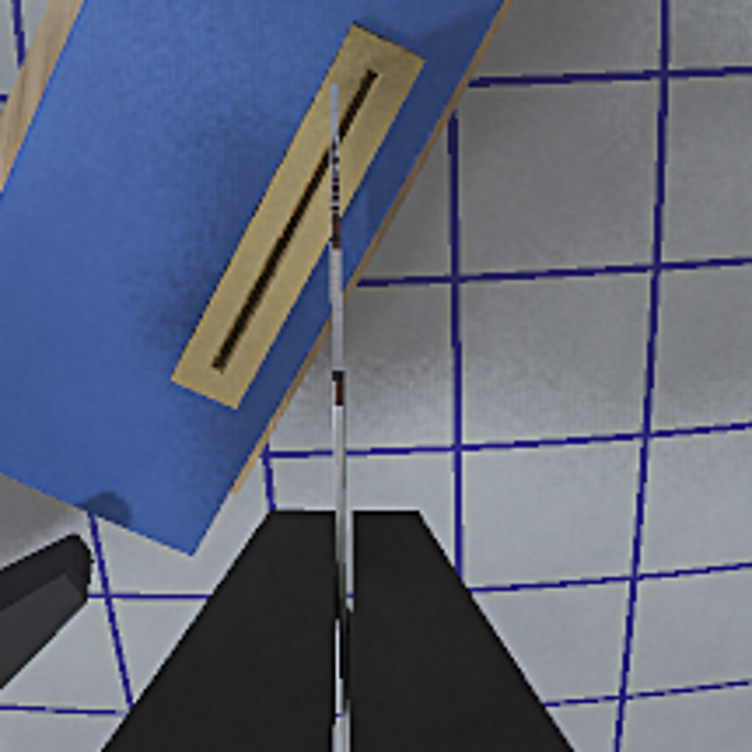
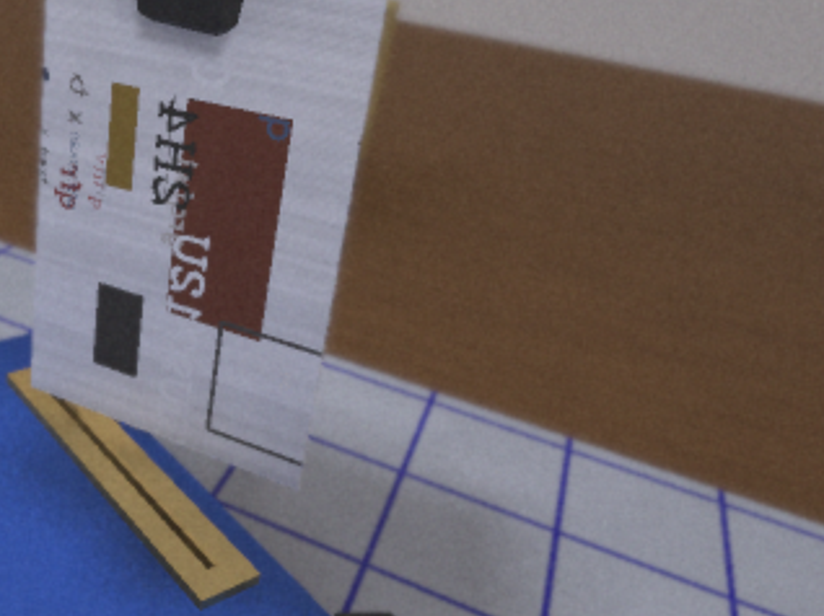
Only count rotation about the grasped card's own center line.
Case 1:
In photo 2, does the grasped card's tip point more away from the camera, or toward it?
Away

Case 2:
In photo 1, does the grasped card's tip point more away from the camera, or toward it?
Away
